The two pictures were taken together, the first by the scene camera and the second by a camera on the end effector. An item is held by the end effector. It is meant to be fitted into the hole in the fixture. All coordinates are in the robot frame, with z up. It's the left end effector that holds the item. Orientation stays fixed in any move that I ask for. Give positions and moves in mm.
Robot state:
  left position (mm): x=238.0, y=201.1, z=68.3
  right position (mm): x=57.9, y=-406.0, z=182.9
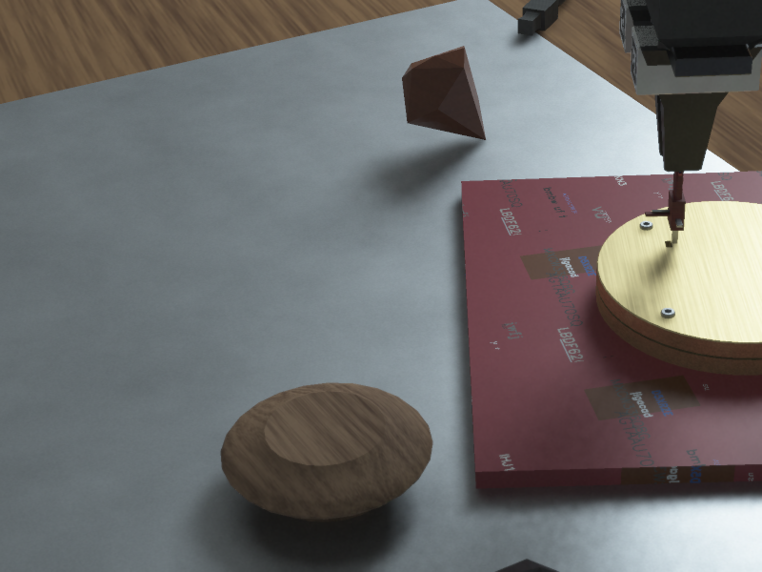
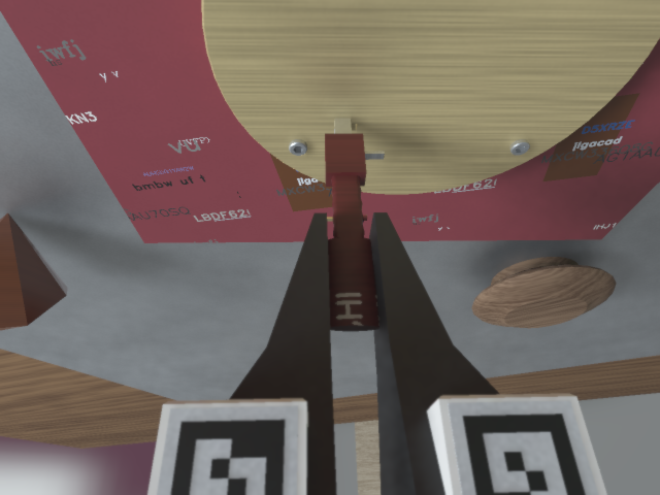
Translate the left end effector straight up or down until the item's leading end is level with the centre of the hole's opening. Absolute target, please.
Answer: x=238.0, y=201.1, z=67.9

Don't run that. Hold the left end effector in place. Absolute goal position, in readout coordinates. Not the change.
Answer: x=238.0, y=201.1, z=68.3
